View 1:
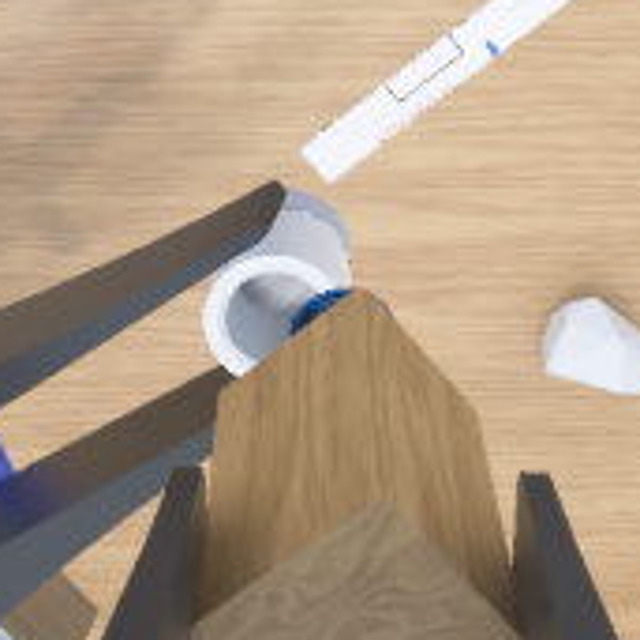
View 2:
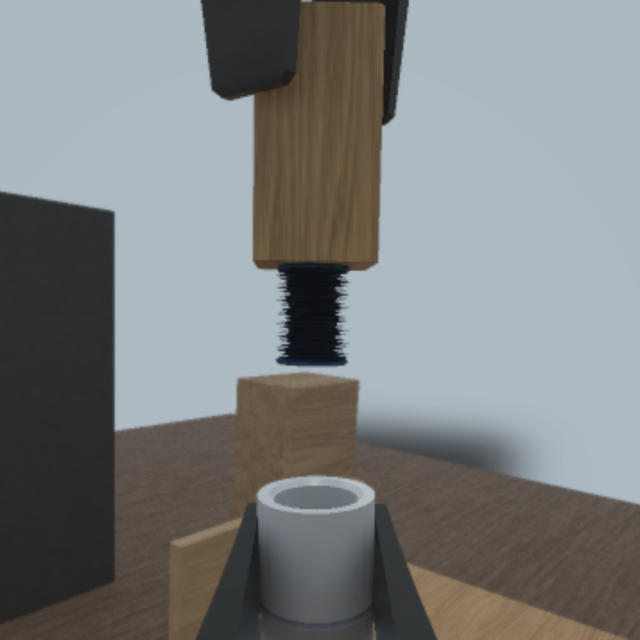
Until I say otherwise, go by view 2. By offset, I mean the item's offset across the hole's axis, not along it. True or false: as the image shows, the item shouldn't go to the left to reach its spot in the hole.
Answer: True

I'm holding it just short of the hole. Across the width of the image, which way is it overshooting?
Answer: To the left.

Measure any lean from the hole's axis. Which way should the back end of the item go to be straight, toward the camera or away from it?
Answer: Toward the camera, by 2°.

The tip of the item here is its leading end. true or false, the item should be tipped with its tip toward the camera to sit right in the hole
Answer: false

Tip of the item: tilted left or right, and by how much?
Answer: Left by 2°

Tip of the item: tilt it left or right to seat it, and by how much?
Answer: Right by 2°

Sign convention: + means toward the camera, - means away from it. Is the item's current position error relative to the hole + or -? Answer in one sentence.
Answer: The error is -.
